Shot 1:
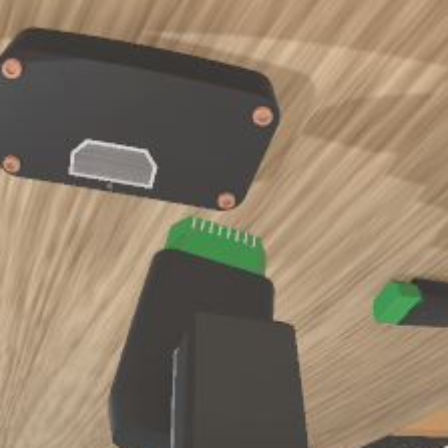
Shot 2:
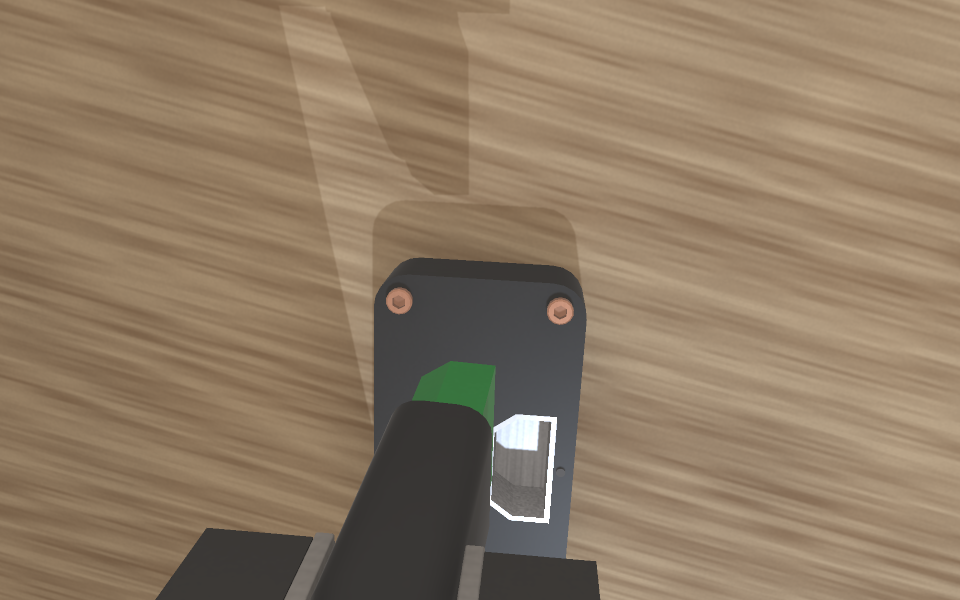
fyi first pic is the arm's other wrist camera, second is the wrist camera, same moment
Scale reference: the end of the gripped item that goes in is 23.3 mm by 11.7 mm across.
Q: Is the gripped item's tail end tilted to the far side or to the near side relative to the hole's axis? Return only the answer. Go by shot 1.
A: Near side

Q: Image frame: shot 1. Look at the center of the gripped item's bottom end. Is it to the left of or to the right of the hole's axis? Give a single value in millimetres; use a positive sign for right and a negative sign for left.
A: 29

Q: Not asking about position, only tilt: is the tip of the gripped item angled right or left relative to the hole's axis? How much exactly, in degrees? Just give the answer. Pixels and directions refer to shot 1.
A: 10.4° right

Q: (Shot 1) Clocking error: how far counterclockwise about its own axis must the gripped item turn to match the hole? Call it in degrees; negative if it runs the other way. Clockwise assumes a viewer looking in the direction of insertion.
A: 0.0

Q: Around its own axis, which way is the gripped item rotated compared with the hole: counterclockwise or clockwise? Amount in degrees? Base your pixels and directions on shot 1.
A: 0.0°

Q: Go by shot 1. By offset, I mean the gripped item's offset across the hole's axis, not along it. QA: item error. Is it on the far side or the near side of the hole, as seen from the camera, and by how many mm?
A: Near side, 7 mm

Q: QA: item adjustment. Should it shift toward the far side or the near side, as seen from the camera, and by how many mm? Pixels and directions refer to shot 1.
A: Far side, 7 mm

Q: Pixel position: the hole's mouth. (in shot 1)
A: x=113, y=163

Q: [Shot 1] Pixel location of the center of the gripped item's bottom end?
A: x=218, y=243

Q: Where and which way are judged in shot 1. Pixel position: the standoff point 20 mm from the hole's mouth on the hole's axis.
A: x=104, y=211

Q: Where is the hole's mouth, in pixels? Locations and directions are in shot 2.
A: x=520, y=468

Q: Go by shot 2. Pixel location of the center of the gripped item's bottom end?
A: x=458, y=421

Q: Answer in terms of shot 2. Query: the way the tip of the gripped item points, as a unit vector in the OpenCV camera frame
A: [0.16, -0.46, 0.87]

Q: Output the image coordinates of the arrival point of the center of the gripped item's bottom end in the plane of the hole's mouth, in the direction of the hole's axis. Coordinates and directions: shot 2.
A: x=476, y=347

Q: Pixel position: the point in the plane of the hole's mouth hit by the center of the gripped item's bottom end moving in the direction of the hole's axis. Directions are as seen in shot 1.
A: x=213, y=152

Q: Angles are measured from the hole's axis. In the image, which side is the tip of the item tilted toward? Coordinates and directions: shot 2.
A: Right

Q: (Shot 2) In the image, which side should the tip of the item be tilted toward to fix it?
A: Left
